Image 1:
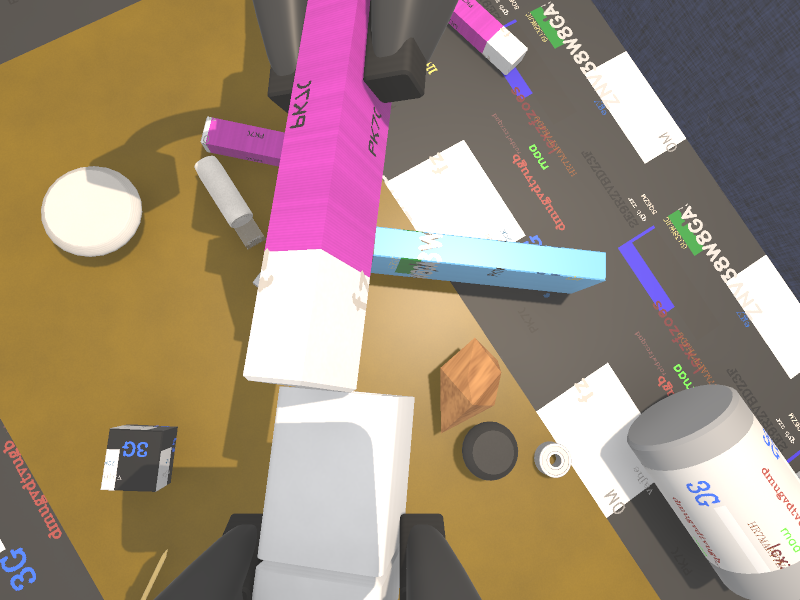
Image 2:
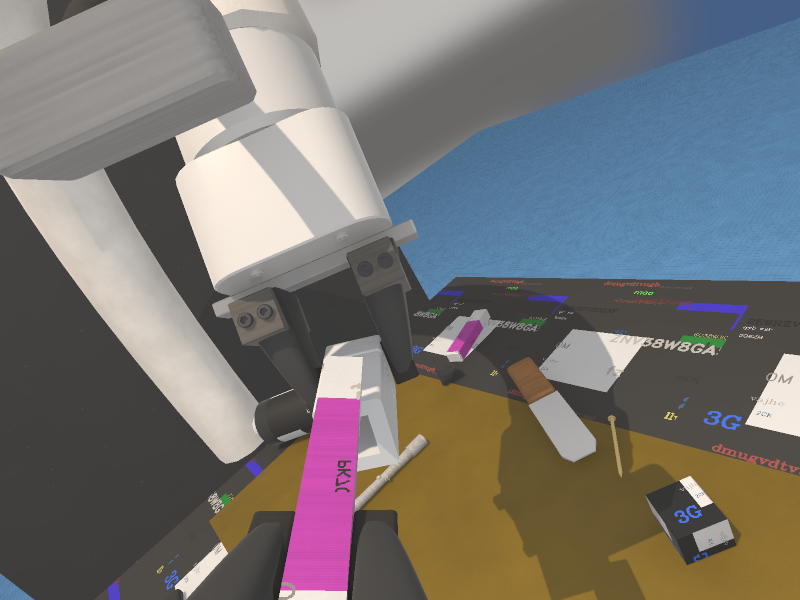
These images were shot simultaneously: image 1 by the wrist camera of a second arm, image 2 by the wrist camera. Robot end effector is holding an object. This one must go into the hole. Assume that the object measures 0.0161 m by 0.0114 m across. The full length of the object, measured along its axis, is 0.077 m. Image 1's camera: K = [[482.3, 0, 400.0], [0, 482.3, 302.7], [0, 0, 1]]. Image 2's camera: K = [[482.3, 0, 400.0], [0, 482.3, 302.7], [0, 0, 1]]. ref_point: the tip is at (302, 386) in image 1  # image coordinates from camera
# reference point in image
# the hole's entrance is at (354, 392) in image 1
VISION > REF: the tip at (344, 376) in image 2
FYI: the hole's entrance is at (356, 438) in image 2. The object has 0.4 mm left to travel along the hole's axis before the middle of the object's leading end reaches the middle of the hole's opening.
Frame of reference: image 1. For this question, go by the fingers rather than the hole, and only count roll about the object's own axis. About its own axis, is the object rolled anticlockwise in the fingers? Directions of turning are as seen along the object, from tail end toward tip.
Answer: No
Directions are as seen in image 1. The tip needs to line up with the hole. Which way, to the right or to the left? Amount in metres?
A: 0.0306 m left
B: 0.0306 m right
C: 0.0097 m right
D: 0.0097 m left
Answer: C
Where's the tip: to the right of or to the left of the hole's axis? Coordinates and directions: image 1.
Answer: Left
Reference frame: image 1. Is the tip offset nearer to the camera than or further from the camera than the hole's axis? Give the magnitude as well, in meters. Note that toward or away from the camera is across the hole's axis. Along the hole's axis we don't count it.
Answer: 0.0231 m nearer
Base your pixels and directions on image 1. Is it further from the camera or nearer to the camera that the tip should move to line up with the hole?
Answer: Further
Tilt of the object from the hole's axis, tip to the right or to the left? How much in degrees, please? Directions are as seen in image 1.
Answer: 1 degree left
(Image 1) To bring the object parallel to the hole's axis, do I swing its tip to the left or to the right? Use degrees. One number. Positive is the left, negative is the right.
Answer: -1
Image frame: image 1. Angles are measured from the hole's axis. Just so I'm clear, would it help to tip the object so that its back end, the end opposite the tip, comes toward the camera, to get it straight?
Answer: Yes
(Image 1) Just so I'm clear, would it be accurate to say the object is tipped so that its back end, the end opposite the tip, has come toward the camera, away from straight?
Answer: No
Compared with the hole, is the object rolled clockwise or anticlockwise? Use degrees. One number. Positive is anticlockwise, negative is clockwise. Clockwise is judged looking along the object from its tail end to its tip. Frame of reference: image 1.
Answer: -17
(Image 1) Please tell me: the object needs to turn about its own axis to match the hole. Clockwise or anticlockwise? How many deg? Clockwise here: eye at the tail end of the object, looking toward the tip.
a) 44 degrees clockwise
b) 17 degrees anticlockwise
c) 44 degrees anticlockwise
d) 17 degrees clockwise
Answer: b
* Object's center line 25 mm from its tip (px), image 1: (323, 244)
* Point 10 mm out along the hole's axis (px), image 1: (358, 346)
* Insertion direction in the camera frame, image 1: [-0.09, 0.98, -0.18]
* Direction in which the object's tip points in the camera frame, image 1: [-0.11, 0.97, -0.21]
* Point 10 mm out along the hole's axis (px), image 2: (355, 459)
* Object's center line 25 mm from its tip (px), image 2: (337, 431)
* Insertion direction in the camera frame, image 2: [-0.04, -0.41, 0.91]
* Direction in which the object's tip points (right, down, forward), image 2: [-0.03, -0.45, 0.89]
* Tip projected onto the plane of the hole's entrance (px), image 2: (344, 376)
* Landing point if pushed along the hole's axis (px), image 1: (301, 389)
